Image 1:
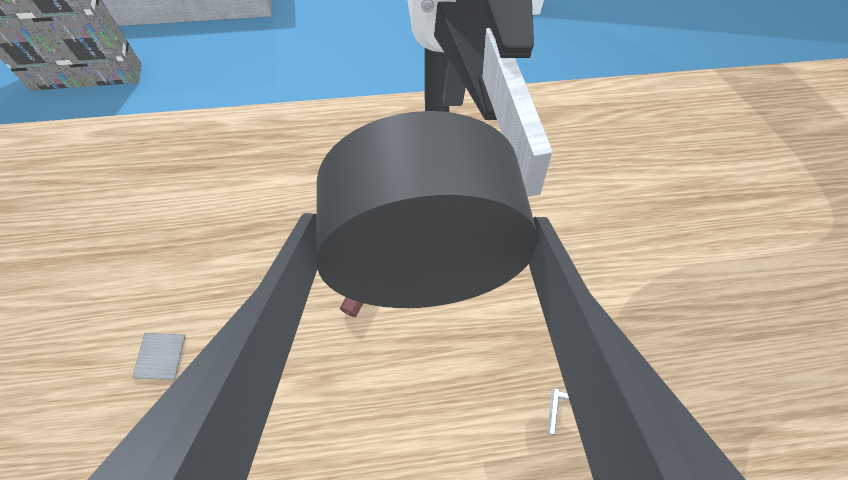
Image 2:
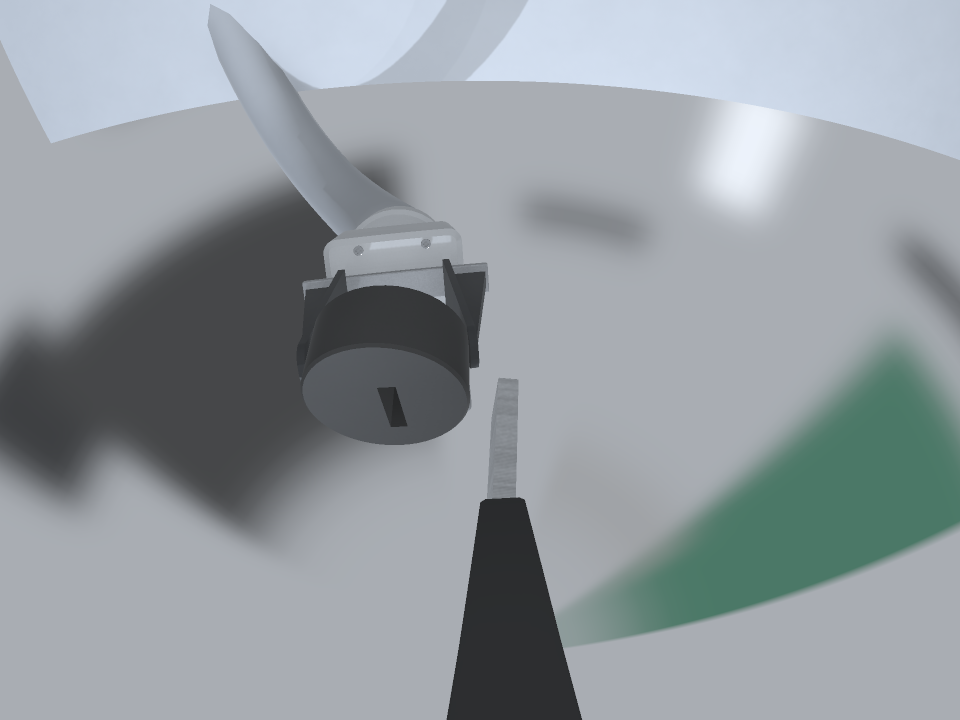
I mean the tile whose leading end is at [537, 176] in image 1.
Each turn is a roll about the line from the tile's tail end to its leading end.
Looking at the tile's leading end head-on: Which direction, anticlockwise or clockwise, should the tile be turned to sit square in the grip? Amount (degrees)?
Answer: clockwise, 7°
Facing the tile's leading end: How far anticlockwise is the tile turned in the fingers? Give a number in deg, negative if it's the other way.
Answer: 7
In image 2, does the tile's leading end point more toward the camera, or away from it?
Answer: away
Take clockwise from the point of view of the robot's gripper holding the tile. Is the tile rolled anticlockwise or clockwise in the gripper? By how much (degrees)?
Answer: clockwise, 7°
